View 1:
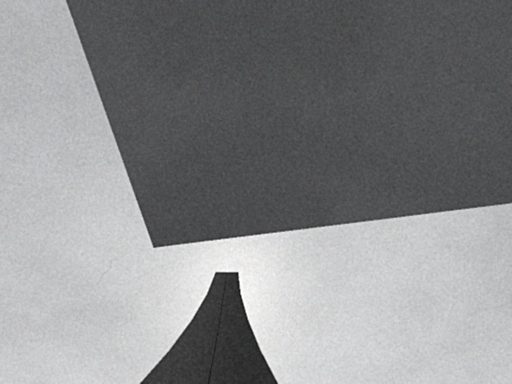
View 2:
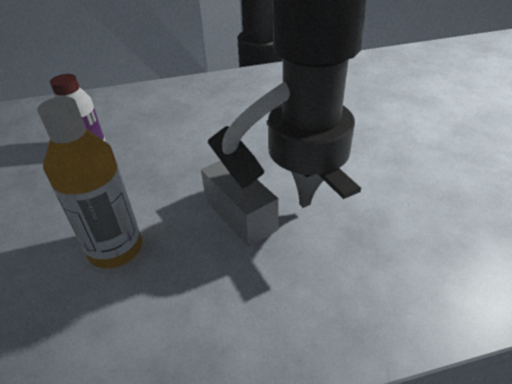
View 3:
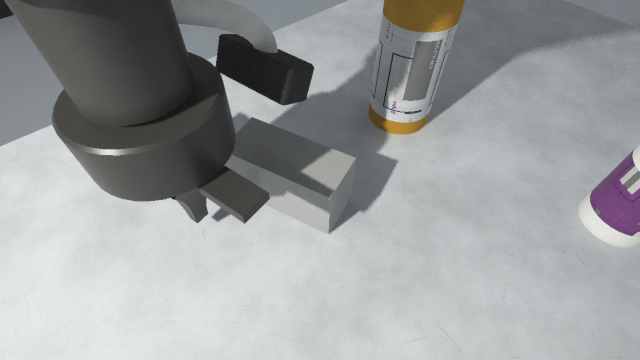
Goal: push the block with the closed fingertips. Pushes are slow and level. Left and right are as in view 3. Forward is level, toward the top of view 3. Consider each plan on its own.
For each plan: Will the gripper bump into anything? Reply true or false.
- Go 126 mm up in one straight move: false
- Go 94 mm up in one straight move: false
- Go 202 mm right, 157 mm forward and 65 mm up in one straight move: true
